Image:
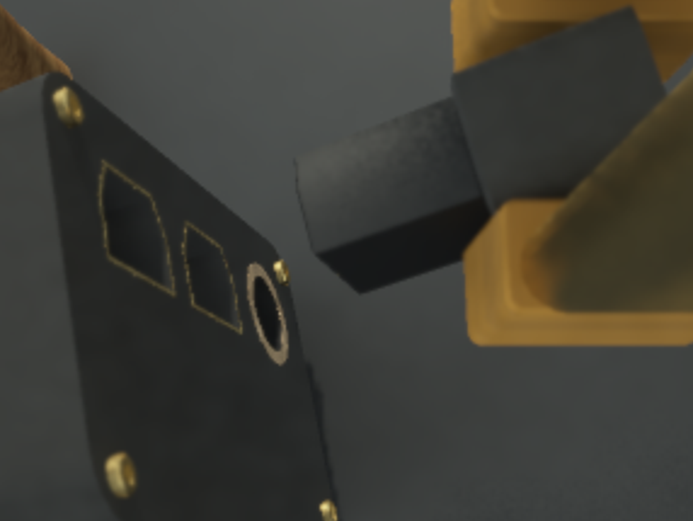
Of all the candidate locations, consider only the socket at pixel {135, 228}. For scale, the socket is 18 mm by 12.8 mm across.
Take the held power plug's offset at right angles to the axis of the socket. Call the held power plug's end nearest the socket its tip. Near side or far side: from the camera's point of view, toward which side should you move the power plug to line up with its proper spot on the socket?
Far side
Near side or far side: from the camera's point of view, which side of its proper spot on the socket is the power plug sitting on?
Near side
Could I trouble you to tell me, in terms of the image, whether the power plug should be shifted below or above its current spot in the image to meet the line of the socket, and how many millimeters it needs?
Above, 6.4 mm
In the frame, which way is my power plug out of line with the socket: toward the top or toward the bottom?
bottom
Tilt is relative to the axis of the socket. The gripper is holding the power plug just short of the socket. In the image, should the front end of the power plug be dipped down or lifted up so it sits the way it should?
up
